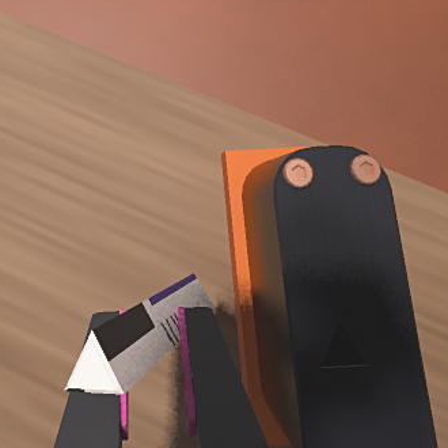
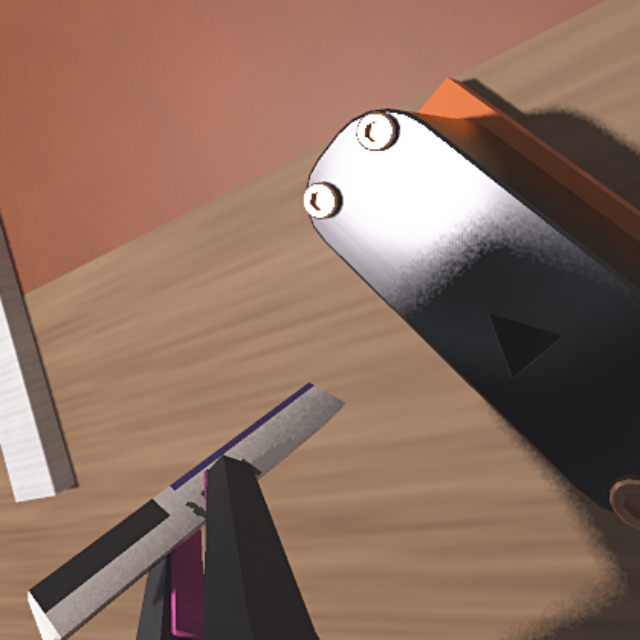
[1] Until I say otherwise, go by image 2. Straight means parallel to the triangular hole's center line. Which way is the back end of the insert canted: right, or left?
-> It's canted left.
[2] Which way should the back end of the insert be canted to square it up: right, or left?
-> It should be canted right.
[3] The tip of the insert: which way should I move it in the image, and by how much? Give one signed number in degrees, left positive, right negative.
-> 11.4°
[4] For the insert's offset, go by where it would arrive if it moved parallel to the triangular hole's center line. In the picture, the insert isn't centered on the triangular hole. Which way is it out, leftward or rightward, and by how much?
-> Leftward, 27.1 mm
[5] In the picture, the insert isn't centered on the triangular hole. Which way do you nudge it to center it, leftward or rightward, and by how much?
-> Rightward, 27.1 mm
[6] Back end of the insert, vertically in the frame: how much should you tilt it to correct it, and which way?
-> 13.5°, up
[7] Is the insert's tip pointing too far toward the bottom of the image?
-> No
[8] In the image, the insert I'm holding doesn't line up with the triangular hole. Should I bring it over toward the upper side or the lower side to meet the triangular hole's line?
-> upper
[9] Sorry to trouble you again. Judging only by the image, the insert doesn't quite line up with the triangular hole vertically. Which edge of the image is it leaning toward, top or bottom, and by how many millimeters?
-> Bottom, 14.4 mm
